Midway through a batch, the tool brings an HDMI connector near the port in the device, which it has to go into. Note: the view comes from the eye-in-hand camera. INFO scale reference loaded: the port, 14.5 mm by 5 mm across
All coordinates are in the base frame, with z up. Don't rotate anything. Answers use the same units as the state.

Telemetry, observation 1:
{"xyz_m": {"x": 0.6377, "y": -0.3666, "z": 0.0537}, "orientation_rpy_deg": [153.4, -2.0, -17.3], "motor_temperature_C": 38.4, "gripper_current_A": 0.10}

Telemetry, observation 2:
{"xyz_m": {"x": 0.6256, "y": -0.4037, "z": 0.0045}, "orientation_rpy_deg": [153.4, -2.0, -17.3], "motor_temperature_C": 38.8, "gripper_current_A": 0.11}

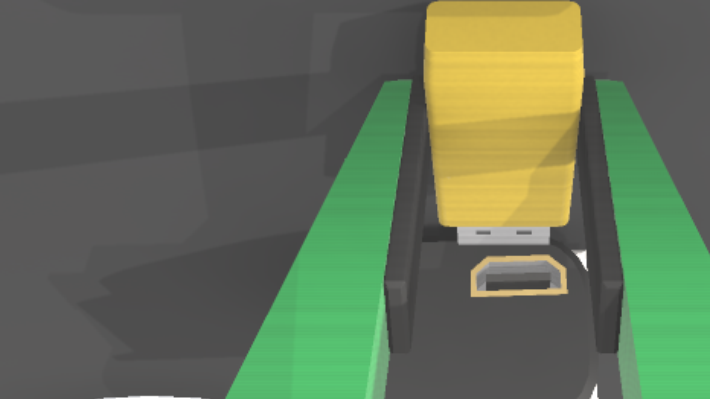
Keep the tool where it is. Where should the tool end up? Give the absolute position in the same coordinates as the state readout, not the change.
{"x": 0.6256, "y": -0.4037, "z": 0.0045}
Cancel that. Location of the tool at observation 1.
{"x": 0.6377, "y": -0.3666, "z": 0.0537}
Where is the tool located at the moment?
{"x": 0.6256, "y": -0.4037, "z": 0.0045}
